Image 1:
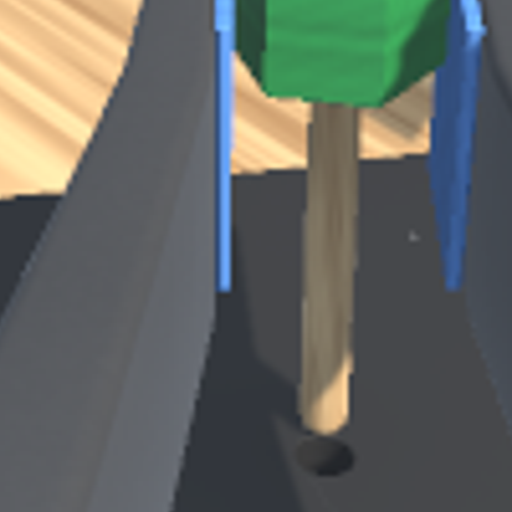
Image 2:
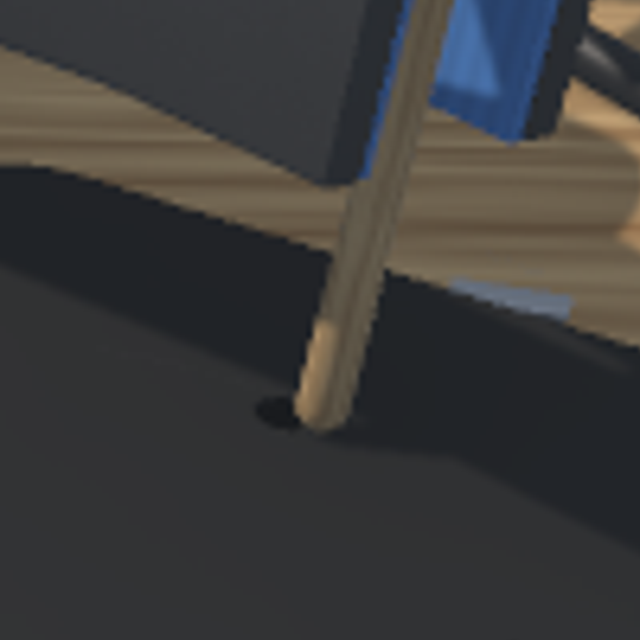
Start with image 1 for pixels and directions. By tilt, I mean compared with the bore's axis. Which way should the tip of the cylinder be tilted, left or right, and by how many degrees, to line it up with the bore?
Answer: Left, 6 degrees
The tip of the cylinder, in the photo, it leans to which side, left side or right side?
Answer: right
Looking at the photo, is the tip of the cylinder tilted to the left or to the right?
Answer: To the right.
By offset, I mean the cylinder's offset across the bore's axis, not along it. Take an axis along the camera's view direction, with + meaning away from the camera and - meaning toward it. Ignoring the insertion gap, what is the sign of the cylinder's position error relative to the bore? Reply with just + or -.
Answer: +
